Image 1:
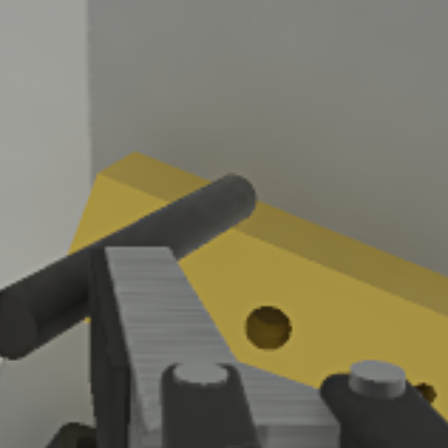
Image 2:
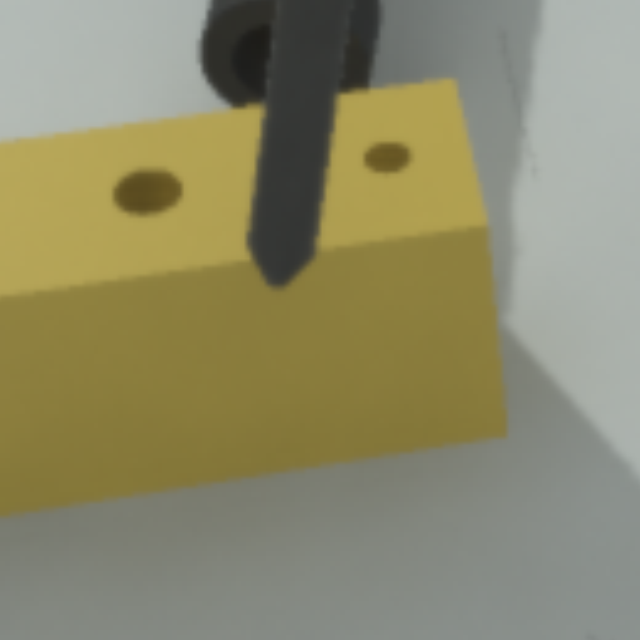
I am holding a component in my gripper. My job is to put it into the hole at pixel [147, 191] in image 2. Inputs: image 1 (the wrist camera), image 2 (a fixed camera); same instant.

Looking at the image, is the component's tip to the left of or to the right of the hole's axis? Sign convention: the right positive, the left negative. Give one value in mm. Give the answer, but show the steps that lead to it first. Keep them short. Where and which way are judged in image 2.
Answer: Leading end at (276, 282), hole at (147, 191)
Gap along the axis ≈ 2.9 mm
Pushed straight in, it lands at (279, 298)
Its miss has a component of 112.0 px to the right
Scale that way ≈ 7.87 px/mm
Offset = 112.0 / 7.87 = 14.2 mm
Answer: +14.2
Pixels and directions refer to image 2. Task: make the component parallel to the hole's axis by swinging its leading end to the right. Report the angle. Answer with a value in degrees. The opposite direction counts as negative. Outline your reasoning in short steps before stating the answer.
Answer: Leading end at (276, 282)
30 mm back along its center line: (304, 78)
If it were straight, that would be at (249, 105)
The difference has a component of 58.8 px to the right
At about 8.3 px/mm, that's 58.8 / 8.3 = 7.1 mm
Its back end leans asin(7.1 / 30) = 14° that way, so its leading end points to the left
Answer: +14
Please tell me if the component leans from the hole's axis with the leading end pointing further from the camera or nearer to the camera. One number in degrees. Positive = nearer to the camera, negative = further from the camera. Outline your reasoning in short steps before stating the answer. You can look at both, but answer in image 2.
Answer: If it were straight, the component would be seen about 47° from end-on
It's seen about 58° from end-on
Its back end leans 58 - 47 = 11° further from the camera, so its leading end points nearer to the camera
Answer: +11
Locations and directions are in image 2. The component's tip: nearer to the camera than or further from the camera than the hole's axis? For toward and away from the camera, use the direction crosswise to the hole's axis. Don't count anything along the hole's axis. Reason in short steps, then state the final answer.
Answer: Image 2: leading end at (276, 282), hole at (147, 191)
Image 1: leading end at (244, 192), hole at (267, 328)
Let g be the gap along the axis, d the offset away from image 2's camera, and s the offset to the right in image 2
s ≈ 14.2 mm
In image 2 it looks -13.9 mm out along the axis: 0.75 g + 0.67 d - 0.01 s = -13.9
In image 1 it looks -24.1 mm out along the axis: 0.28 g + 0.94 d - 0.17 s = -24.1
Solving: g = 3.1 mm, d = -24.0 mm
Answer: nearer
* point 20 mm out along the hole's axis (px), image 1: (260, 359)
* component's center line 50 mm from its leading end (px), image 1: (122, 261)
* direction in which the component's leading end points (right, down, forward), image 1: [0.52, -0.24, 0.82]
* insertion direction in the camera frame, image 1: [0.26, -0.18, 0.95]
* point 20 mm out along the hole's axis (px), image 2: (126, 76)
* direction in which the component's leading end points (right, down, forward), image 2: [-0.22, 0.82, 0.53]
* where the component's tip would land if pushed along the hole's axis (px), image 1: (245, 189)
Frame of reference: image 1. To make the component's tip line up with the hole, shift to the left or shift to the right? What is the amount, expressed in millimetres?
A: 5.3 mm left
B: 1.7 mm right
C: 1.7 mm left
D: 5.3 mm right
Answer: D
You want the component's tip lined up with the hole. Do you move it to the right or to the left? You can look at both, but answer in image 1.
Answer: right
